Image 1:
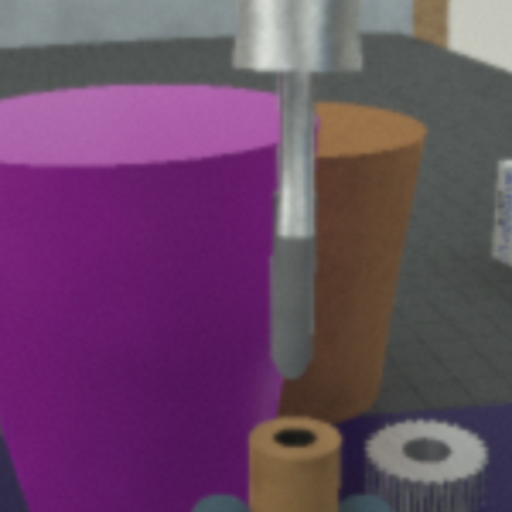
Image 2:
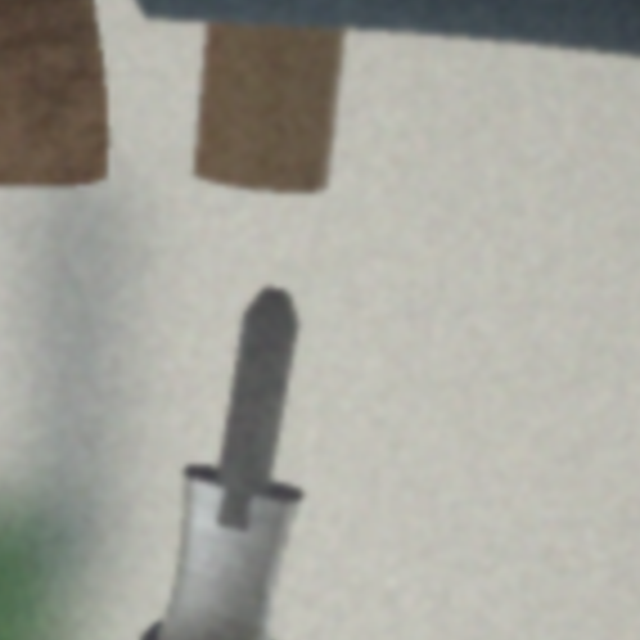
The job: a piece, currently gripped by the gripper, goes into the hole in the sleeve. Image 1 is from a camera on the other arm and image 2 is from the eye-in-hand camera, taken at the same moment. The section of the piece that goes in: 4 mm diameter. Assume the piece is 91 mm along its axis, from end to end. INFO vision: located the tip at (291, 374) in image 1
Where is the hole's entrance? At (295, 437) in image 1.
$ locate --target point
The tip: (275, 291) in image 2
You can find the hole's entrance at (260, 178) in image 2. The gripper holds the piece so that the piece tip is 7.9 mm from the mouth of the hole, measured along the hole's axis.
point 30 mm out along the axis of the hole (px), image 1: (298, 144)
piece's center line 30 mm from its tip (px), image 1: (297, 60)
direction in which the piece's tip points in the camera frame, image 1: [-0.01, 0.96, 0.27]
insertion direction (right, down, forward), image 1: [0.00, 0.95, 0.32]
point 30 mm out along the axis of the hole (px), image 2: (217, 570)
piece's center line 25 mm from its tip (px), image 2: (222, 603)
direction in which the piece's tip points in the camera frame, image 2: [0.13, -0.89, -0.43]
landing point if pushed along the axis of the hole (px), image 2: (288, 181)
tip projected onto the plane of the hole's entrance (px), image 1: (290, 446)
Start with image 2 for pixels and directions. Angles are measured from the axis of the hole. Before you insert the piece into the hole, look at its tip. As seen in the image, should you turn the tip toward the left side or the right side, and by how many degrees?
The left side, 3 degrees
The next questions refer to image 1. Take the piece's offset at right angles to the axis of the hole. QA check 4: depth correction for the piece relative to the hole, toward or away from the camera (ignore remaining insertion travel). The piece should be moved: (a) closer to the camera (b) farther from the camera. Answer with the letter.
b
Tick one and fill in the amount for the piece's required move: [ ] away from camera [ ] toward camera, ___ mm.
Away from camera, 1.8 mm
